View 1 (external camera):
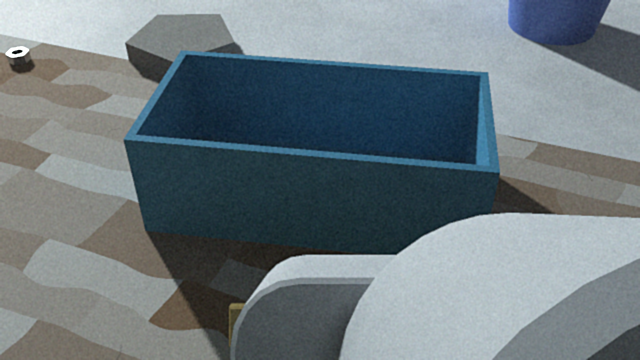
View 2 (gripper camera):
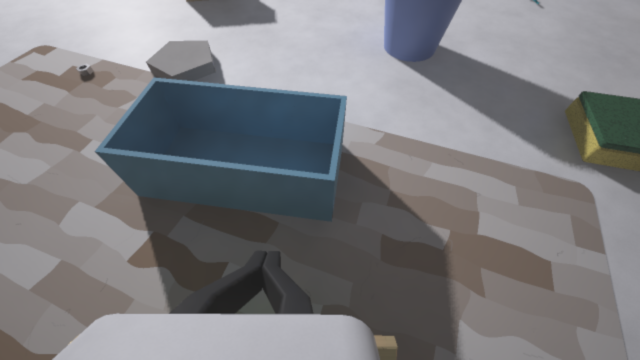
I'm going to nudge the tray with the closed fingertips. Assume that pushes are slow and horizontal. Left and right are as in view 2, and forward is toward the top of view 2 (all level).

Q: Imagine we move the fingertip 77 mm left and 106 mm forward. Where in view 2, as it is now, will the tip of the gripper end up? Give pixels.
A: (185, 132)

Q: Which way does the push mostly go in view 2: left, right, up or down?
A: up

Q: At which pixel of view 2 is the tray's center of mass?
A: (241, 152)

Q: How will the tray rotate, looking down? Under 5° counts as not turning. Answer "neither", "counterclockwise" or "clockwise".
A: clockwise

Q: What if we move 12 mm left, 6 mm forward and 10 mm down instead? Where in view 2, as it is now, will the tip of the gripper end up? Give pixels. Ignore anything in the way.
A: (251, 259)
